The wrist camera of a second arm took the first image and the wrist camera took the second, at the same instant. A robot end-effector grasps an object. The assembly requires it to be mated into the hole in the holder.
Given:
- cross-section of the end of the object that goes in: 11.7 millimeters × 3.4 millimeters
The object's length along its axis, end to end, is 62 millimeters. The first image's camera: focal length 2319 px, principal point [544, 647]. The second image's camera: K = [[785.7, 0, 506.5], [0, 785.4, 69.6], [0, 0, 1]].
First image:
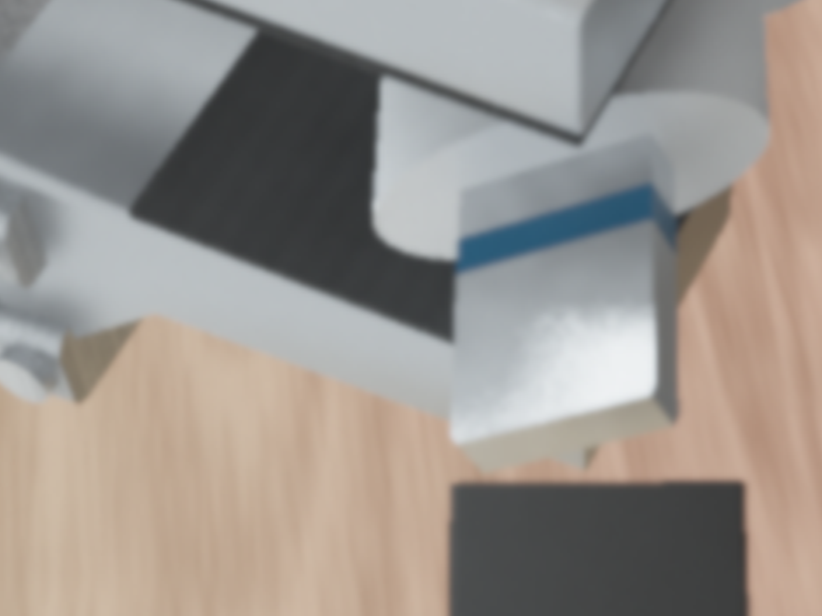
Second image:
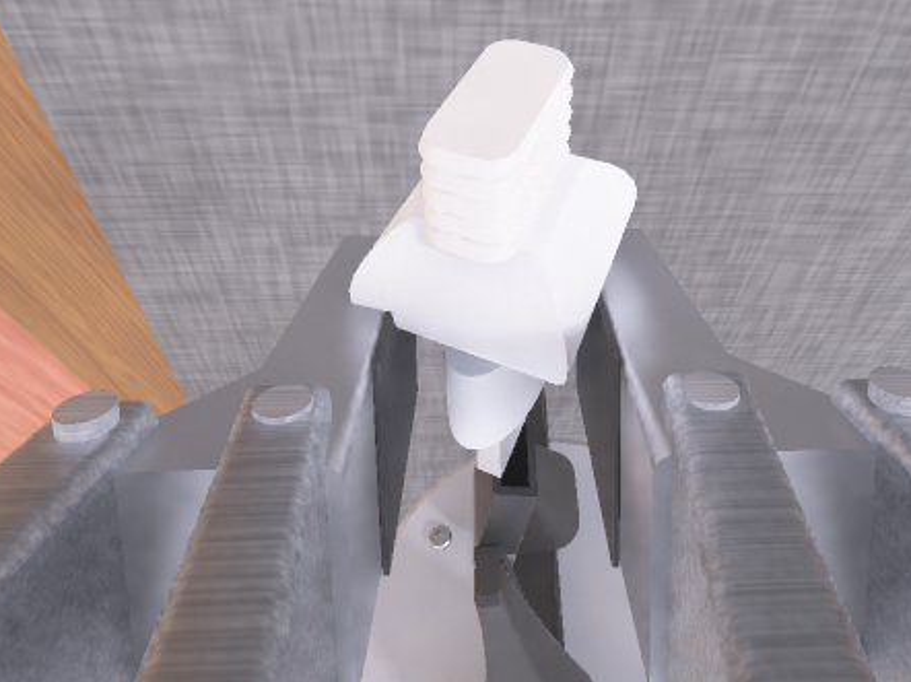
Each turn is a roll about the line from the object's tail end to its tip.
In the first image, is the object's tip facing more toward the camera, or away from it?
toward
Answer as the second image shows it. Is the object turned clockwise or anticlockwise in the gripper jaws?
clockwise
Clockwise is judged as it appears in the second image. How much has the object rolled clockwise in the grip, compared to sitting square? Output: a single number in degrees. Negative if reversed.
24
